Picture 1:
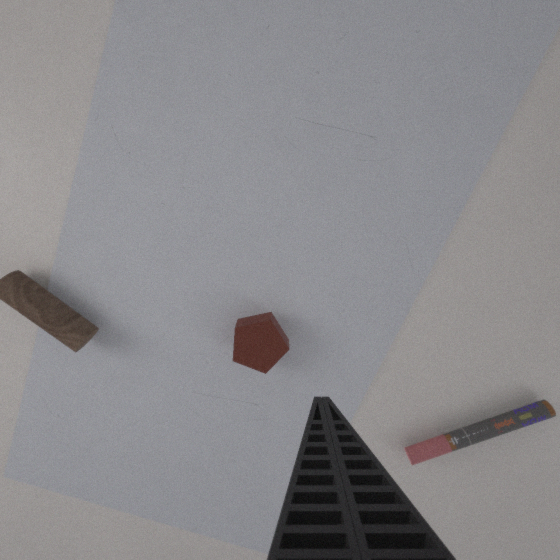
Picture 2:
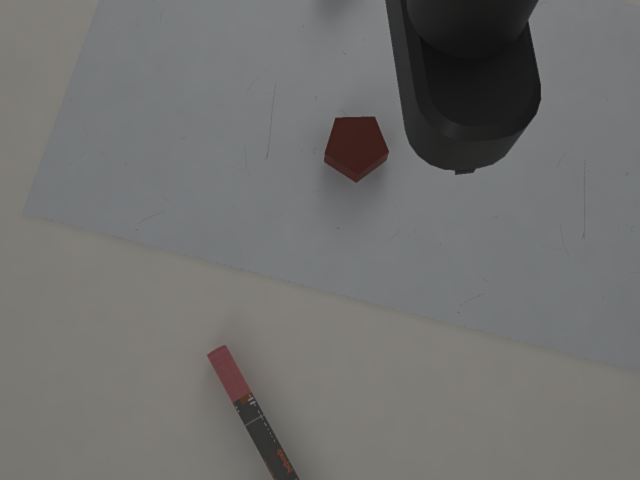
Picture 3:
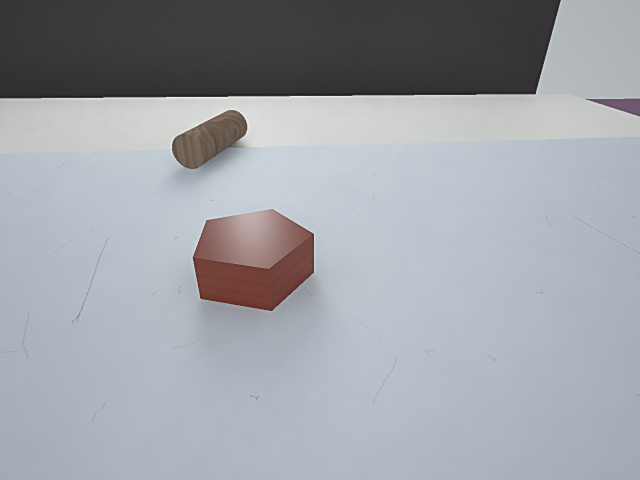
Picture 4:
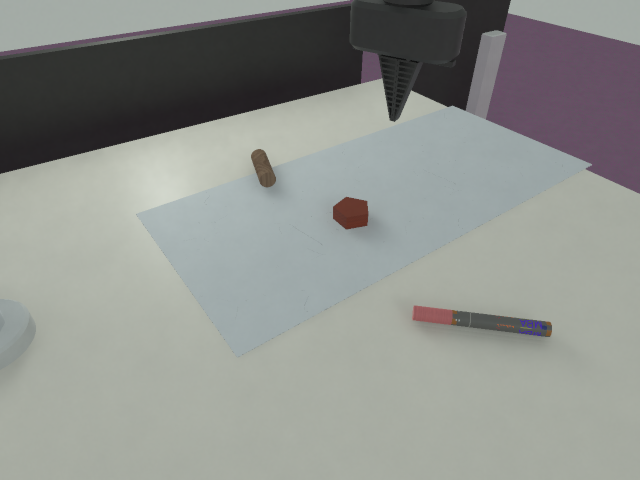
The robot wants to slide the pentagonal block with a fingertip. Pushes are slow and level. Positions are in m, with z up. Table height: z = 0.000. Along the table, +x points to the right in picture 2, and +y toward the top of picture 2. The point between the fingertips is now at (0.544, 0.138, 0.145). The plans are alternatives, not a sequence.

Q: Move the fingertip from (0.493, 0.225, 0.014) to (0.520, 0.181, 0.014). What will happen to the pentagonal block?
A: It slides, and turns clockwise by about 15° (seen from above).

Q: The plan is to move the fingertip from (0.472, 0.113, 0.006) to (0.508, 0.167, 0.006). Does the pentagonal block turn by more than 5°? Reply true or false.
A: false

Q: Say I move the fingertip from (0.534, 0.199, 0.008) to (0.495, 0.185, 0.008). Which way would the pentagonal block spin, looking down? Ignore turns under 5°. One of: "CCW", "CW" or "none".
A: CCW

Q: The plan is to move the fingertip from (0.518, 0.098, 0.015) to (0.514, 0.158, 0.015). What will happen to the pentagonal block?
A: It slides along with almost no turn.

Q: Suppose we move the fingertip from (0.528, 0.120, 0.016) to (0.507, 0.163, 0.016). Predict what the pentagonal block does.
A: It slides, and turns clockwise by about 25° (seen from above).

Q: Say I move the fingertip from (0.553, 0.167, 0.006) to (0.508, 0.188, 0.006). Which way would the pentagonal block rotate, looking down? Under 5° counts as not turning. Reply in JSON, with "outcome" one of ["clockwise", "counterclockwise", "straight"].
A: {"outcome": "counterclockwise"}

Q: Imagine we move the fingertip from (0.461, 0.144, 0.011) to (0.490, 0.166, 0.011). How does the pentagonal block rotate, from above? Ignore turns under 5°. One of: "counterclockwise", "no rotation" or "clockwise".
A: clockwise
